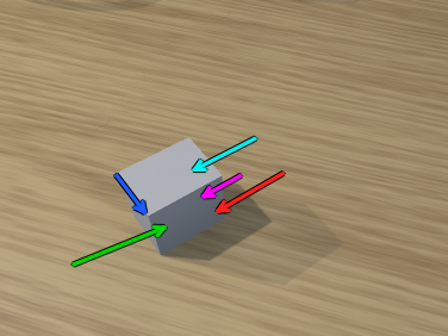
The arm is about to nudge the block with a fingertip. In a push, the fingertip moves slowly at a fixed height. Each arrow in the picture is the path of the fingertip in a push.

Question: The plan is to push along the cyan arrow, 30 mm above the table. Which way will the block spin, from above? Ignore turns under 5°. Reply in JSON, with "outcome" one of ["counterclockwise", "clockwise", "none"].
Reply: {"outcome": "none"}
